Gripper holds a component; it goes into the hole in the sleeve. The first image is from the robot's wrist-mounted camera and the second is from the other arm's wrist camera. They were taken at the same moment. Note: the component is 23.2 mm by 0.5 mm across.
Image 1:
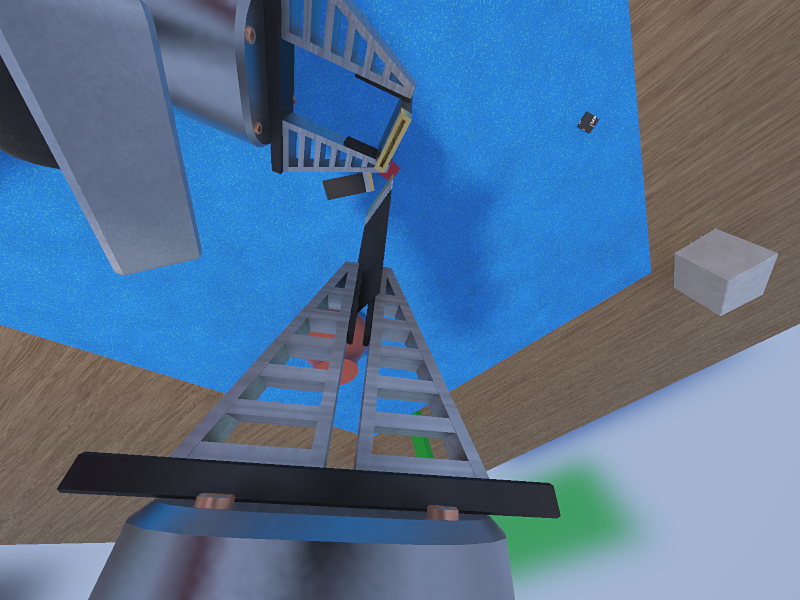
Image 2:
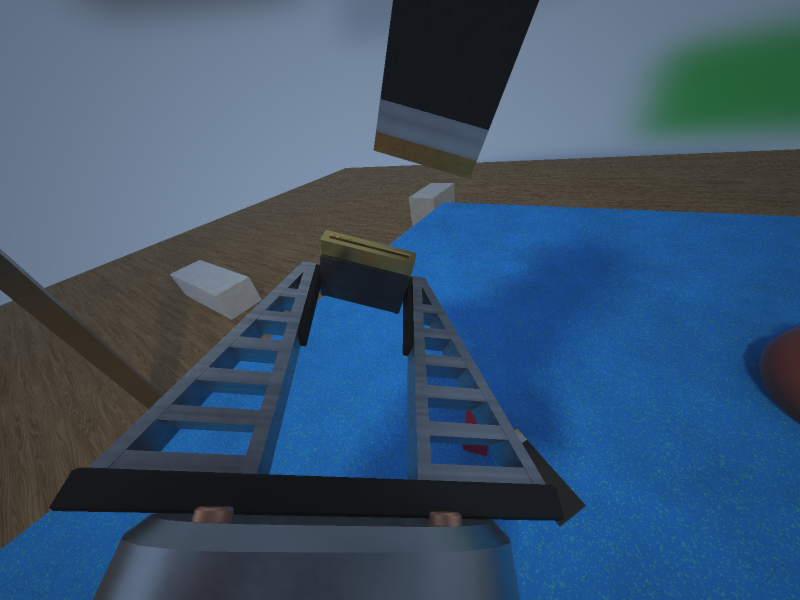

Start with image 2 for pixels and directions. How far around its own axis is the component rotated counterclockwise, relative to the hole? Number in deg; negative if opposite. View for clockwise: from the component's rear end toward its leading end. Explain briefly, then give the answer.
Across its leading end, its midline runs from [375, 150] to [467, 178]
Matched to the hole, that would run from [374, 151] to [467, 176]
So it's rolled about 5° clockwise
So: -5
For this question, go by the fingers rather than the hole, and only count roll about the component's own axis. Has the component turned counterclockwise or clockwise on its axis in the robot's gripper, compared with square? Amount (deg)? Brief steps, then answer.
Across its leading end, its midline runs from [375, 150] to [467, 178]
Square in the fingers, that would run from [373, 157] to [465, 171]
So it's rolled about 22° clockwise
So: clockwise, 22°
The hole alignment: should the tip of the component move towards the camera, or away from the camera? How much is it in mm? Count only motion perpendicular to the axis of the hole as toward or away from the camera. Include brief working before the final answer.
Image 2: leading end at [421, 164], hole at [369, 246]
Image 1: leading end at [379, 194], hole at [391, 145]
Let g be the gap along the axis, d the offset away from image 2's camera, and s the offset to the right in image 2
s ≈ 8.9 mm
In image 2 it looks 20.4 mm out along the axis: 0.82 g + 0.58 d - 0.04 s = 20.4
In image 1 it looks -2.4 mm across the axis (right is positive): 0.97 d - 0.26 s = -2.4
Solving: g = 25.4 mm, d = -0.1 mm
So: away, 0.1 mm
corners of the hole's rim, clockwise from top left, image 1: [402, 119], [405, 121], [382, 167], [379, 166]
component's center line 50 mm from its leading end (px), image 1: [364, 288]
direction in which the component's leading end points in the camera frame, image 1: [0.06, -0.83, 0.56]
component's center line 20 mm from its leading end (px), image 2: [450, 49]
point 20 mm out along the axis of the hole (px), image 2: [380, 179]
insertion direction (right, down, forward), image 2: [-0.19, 0.69, 0.69]
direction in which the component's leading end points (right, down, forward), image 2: [-0.19, 0.69, 0.69]
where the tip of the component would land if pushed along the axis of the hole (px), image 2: [399, 252]
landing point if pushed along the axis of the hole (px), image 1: [384, 162]
